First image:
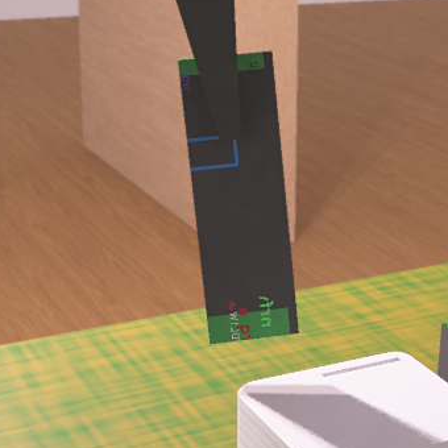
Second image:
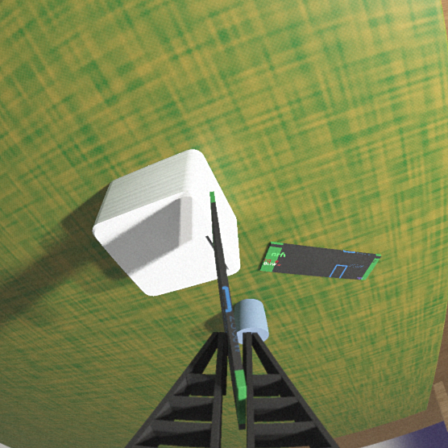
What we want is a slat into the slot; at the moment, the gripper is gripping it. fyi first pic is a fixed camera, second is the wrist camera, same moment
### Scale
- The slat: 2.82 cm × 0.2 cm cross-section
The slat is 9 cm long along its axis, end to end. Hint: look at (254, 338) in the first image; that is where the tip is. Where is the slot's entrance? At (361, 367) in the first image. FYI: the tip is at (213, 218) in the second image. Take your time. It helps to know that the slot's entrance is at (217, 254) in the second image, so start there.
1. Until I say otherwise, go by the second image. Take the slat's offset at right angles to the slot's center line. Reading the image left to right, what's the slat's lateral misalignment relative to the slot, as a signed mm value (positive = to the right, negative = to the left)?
-1.6 mm
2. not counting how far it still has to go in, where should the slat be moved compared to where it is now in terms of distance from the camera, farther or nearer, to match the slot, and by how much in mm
farther, 34.8 mm
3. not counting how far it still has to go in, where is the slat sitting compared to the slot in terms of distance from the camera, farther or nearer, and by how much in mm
nearer, 34.8 mm
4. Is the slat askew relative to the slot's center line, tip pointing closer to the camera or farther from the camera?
farther
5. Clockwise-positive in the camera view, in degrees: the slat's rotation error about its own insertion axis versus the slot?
21°
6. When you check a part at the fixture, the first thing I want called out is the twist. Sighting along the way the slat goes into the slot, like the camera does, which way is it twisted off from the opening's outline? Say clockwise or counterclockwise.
clockwise
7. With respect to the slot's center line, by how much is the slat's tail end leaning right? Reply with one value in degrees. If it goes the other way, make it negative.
+4
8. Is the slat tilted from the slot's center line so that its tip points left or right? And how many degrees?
4° left
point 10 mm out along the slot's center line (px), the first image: (362, 338)
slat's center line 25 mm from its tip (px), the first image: (246, 262)
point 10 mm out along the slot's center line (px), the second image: (217, 268)
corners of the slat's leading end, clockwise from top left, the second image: (209, 191), (214, 190), (217, 243), (212, 243)
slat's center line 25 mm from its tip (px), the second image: (218, 254)
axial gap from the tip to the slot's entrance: 11.6 mm
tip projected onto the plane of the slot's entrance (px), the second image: (213, 202)
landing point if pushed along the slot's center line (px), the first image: (254, 371)
